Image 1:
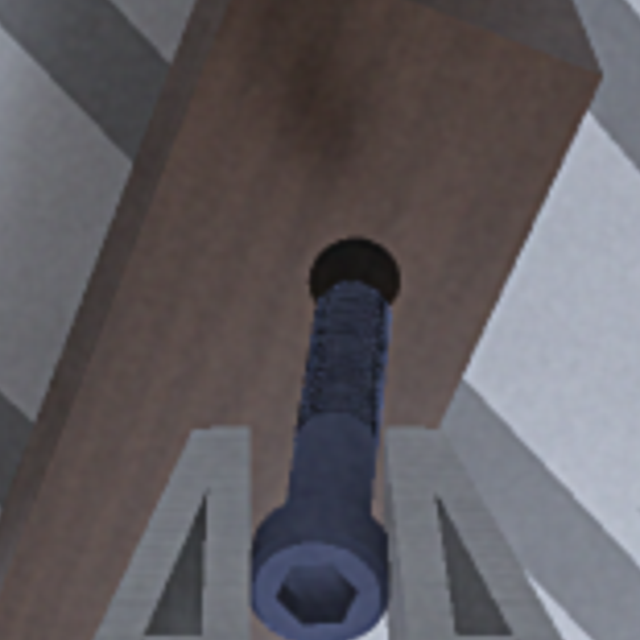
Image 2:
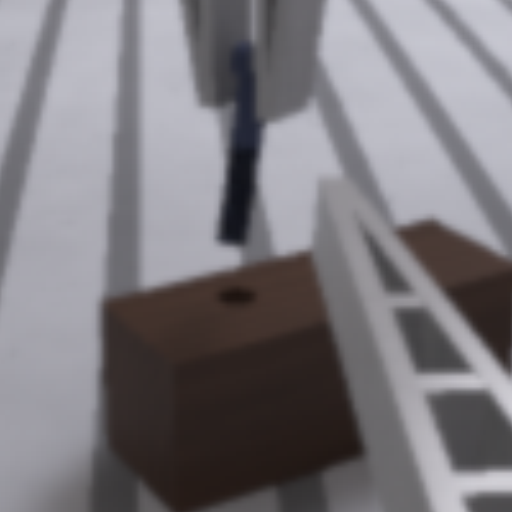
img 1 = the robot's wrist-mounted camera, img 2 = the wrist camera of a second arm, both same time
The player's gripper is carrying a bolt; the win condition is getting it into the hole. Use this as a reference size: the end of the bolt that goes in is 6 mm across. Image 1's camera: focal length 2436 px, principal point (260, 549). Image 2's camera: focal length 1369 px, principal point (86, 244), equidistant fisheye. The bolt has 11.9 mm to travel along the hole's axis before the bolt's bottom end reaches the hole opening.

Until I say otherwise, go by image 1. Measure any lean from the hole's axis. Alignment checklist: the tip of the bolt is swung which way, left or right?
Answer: right

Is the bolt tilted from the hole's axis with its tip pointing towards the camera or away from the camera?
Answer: towards

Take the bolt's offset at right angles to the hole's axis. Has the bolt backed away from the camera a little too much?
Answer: No

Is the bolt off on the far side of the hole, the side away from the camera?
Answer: No
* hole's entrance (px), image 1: (354, 281)
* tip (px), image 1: (353, 314)
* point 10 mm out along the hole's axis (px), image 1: (359, 330)
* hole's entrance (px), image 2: (236, 296)
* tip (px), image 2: (231, 241)
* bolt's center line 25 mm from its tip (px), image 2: (251, 108)
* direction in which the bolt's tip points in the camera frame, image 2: [-0.10, 0.92, 0.37]
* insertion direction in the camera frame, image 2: [0.05, 0.92, 0.39]
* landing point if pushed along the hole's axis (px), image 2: (232, 301)
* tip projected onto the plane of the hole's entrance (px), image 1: (348, 256)
